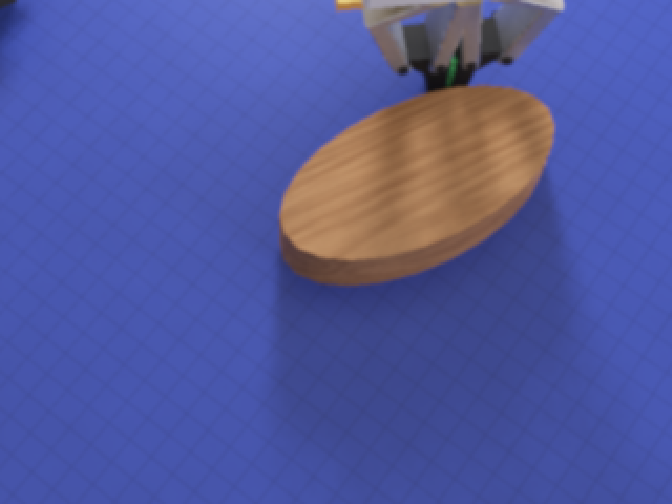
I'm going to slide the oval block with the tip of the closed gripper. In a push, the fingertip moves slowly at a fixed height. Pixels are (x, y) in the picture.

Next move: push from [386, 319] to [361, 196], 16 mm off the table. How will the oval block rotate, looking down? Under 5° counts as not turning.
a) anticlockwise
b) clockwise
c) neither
b
